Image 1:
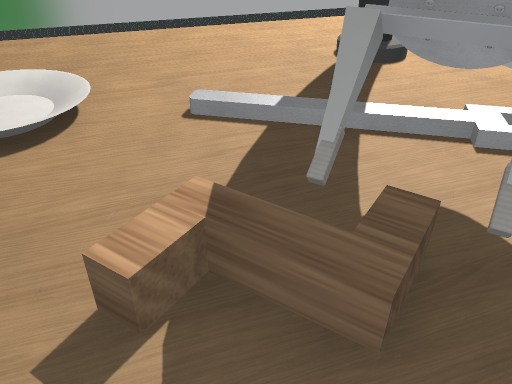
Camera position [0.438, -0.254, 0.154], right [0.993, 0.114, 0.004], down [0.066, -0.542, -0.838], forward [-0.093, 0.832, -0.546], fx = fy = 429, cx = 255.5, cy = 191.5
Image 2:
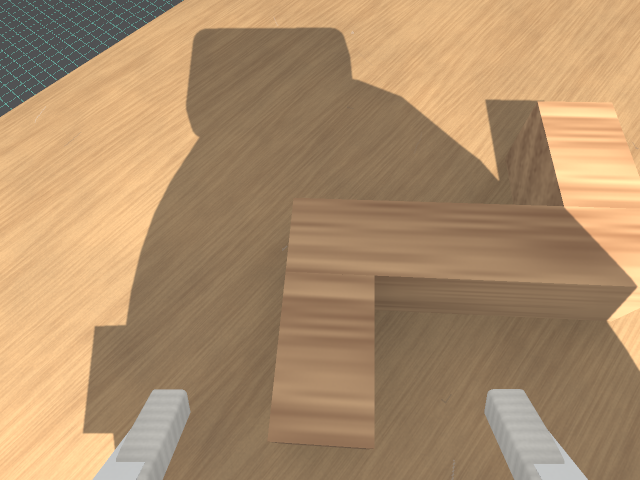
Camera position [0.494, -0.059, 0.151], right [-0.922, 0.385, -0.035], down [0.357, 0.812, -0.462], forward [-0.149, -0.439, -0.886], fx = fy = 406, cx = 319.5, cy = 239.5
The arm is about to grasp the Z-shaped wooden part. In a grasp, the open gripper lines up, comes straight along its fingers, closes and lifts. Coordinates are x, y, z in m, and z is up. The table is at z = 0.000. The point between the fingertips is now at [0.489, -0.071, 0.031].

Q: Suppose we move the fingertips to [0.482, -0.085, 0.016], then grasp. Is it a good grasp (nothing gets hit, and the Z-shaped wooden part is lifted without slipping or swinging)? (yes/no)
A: yes

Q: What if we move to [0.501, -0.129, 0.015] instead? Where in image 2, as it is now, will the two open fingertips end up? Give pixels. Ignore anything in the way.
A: [133, 264] and [351, 261]
